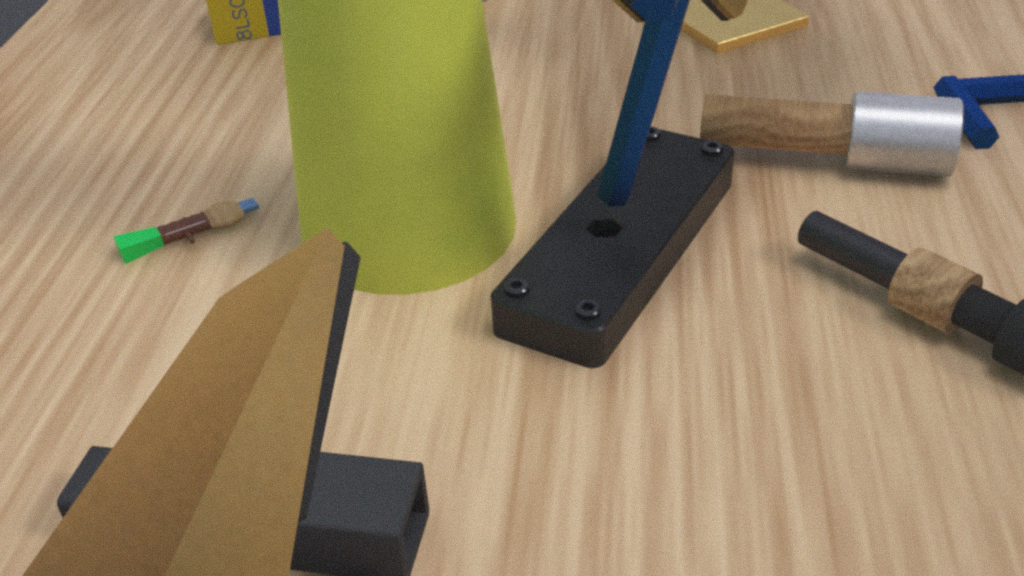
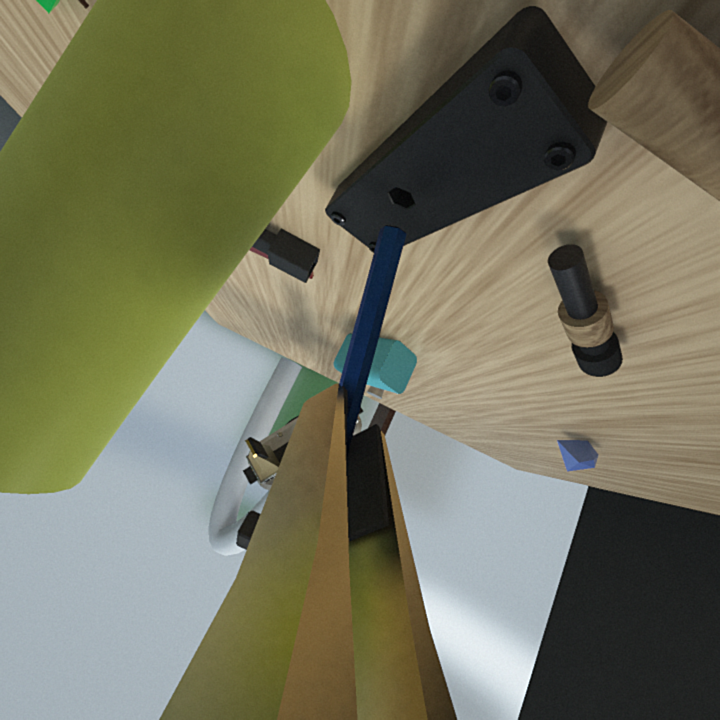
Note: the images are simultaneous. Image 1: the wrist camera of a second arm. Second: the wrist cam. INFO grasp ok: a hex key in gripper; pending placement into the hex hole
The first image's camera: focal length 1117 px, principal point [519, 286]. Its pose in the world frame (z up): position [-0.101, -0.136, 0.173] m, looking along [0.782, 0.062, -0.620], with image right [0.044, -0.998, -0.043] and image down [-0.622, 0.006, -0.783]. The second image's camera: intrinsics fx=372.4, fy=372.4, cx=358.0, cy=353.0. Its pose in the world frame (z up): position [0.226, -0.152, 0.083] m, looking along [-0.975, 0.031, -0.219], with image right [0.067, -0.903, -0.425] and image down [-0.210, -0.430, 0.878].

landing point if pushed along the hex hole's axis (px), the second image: [406, 203]
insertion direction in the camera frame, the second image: [0.43, -0.88, 0.22]
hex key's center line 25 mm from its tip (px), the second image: [372, 310]
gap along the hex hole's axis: 10.0 mm
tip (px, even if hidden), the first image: [613, 196]
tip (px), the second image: [393, 229]
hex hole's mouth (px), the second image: [401, 198]
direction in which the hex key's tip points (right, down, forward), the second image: [0.26, -0.97, -0.01]
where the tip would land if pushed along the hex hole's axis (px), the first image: [612, 229]
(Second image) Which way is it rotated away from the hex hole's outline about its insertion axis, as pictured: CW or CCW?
CCW
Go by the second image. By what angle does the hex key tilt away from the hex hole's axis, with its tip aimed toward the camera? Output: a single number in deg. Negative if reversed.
12
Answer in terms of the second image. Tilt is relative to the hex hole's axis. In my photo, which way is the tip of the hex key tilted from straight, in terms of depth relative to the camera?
Toward the camera
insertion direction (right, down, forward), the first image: [0.04, 0.78, 0.62]
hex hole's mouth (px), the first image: [604, 227]
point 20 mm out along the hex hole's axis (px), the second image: [373, 252]
